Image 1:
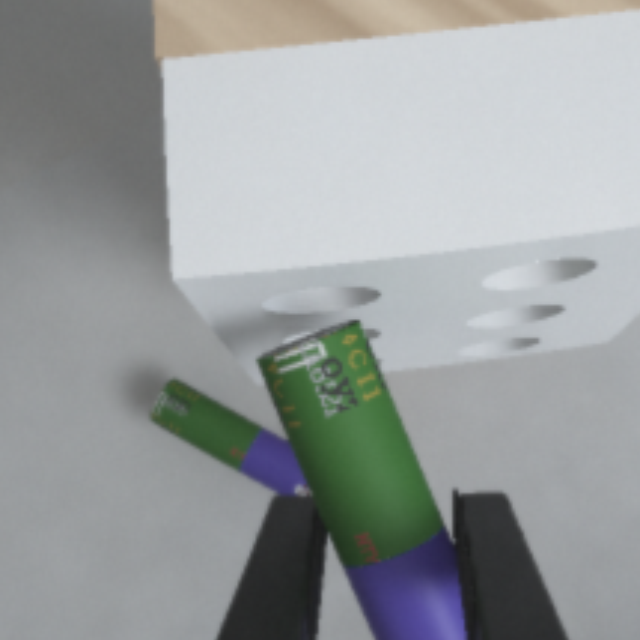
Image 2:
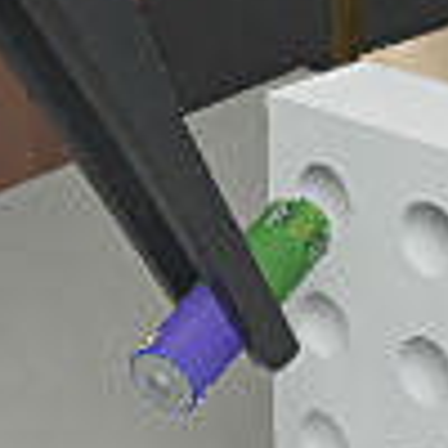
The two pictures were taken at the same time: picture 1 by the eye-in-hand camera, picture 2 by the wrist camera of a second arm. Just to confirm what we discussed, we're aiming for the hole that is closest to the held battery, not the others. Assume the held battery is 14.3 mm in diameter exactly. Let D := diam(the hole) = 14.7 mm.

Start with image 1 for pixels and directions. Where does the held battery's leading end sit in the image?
(307,338)

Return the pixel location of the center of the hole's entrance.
(321,300)

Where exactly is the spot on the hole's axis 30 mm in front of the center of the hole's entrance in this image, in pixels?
(348,541)

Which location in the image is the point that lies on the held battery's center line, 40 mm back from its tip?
(424,616)

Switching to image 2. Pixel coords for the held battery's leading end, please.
(301,224)

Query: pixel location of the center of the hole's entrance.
(323,200)

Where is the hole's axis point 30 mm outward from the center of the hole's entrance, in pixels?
(206,245)

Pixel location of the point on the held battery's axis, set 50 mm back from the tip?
(161,383)

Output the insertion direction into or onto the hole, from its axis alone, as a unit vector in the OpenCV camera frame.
[0.78, -0.33, 0.53]

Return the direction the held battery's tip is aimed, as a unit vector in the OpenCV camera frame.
[0.55, -0.61, 0.57]

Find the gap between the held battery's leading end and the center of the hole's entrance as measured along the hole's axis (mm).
3.7 mm

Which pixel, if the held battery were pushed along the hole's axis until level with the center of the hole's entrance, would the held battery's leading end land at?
(314,218)

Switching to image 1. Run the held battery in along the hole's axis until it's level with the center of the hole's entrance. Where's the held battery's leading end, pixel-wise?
(304,309)

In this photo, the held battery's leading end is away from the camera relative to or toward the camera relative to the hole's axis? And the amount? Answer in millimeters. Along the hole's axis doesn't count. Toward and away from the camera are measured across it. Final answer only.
Away, 4.7 mm

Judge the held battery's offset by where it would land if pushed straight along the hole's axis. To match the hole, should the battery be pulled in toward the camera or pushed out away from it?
Pulled in

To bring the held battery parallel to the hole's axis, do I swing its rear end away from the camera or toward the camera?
Toward

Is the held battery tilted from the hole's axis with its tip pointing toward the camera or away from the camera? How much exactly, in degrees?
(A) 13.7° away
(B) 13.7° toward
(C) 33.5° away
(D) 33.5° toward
B

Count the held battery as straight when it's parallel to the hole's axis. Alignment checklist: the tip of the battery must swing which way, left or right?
right

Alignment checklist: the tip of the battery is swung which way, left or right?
left

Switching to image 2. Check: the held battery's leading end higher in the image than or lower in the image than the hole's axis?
Lower

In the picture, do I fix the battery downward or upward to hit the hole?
Fix it upward in the picture.
